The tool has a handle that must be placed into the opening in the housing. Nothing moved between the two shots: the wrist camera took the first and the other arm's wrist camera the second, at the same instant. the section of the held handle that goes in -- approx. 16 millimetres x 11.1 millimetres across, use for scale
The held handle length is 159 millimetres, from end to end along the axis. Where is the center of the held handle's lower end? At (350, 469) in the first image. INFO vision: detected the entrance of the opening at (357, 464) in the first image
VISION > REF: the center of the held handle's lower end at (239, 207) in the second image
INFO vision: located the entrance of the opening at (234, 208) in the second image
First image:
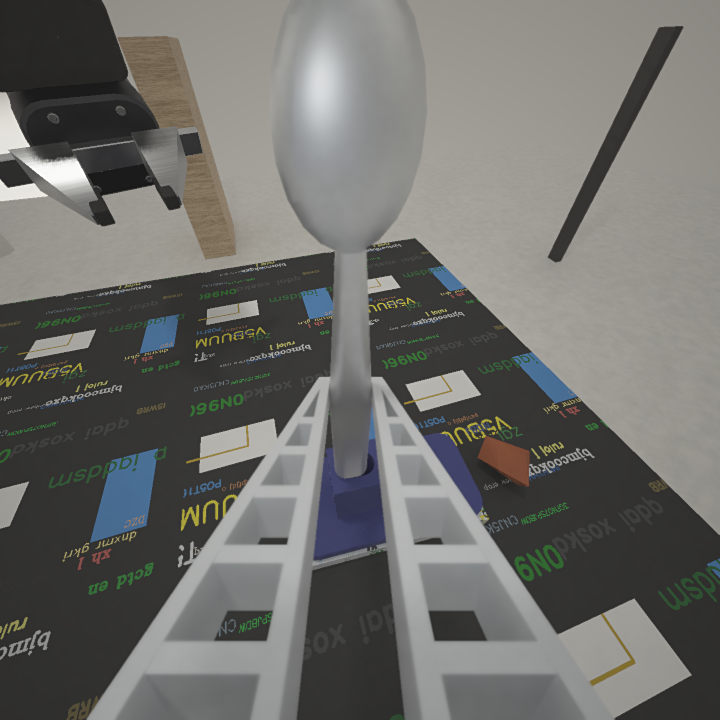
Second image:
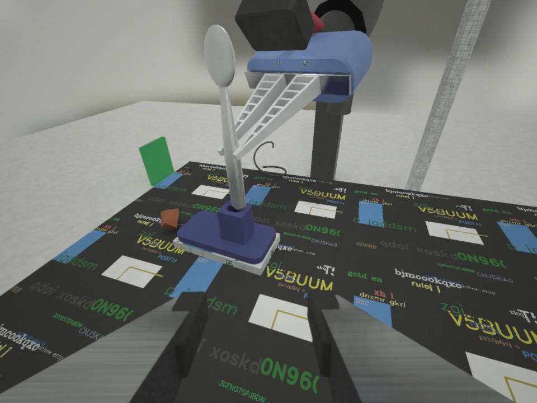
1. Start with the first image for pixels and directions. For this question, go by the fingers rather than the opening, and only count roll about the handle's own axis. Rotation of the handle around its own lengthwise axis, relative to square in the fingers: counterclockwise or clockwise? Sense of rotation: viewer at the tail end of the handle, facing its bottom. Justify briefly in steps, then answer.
Across its bottom, its midline runs from (341, 471) to (359, 468)
Square in the fingers, that would run from (341, 469) to (360, 469)
So it's rolled about 10° counterclockwise
Answer: counterclockwise
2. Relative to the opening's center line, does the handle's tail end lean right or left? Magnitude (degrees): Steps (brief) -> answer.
Bottom at (350, 469)
50 mm back along its center line: (350, 415)
If it were straight, that would be at (348, 415)
The difference has a component of 2.6 px right
At about 2.55 px/mm, that's 2.6 / 2.55 = 1.0 mm
Its tail end leans asin(1.0 / 50) = 1° that way, so its bottom points left
Answer: right, 1 deg
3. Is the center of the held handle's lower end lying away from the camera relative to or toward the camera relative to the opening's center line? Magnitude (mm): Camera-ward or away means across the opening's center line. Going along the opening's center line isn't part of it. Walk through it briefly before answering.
The first image: bottom at (350, 469), opening at (357, 464)
The second image: bottom at (239, 207), opening at (234, 208)
Let g be the gap along the axis, d the offset away from the first image's camera, and s the offset to the right in the first image
s ≈ -3.6 mm
In the first image it looks -2.8 mm out along the axis: 0.41 g + 0.91 d + 0.02 s = -2.8
In the second image it looks 0.0 mm out along the axis: 0.82 g - 0.41 d + 0.4 s = 0.0
Solving: g = 0.2 mm, d = -3.1 mm
Answer: toward, 3.1 mm
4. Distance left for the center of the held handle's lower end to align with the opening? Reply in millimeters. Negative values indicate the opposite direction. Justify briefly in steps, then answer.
Bottom at (350, 469), opening at (357, 464)
Gap along the axis ≈ 0.2 mm
Pushed straight in, it lands at (350, 470)
Its miss has a component of 6.9 px left
Scale that way ≈ 1.94 px/mm
Offset = 6.9 / 1.94 = 3.6 mm
Answer: -3.6
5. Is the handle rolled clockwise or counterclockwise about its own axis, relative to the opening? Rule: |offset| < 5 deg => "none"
none
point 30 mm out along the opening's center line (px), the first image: (357, 434)
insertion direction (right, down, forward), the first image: [0.02, 0.69, 0.72]
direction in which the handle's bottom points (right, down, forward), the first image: [0.00, 0.69, 0.72]
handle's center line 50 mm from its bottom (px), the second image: (233, 164)
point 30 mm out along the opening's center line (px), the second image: (231, 183)
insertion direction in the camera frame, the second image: [0.02, 0.83, 0.56]
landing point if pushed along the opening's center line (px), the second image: (239, 207)
